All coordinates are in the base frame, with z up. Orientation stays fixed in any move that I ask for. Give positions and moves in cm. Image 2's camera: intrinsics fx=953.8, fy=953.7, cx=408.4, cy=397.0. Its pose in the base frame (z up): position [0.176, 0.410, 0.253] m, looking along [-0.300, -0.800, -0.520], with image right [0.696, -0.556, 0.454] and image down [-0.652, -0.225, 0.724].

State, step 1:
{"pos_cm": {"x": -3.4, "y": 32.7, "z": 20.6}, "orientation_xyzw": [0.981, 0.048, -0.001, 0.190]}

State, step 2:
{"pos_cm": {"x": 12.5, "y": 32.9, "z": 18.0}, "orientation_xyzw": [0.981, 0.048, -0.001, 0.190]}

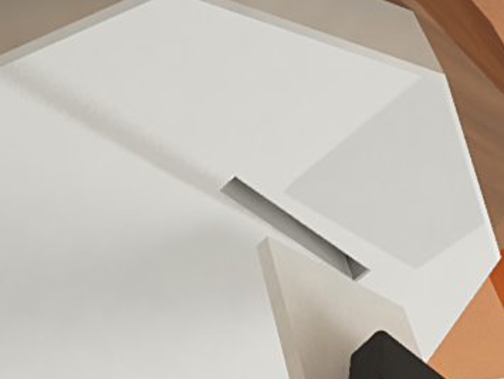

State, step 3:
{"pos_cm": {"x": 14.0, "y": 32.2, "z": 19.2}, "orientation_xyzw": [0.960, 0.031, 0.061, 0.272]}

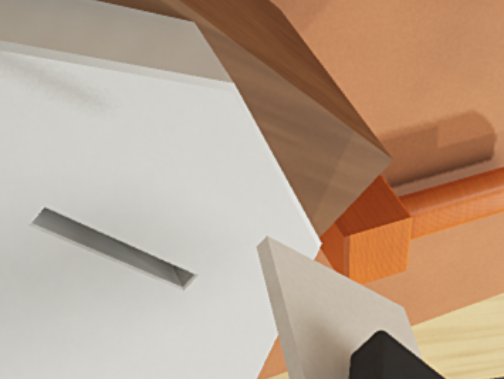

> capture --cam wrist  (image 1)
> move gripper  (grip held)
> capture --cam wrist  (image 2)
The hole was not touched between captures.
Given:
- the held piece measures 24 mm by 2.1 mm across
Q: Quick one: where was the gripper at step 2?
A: {"x": 12.5, "y": 32.9, "z": 18.0}
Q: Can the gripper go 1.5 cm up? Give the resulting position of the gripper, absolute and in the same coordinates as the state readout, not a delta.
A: {"x": 14.0, "y": 32.2, "z": 20.7}
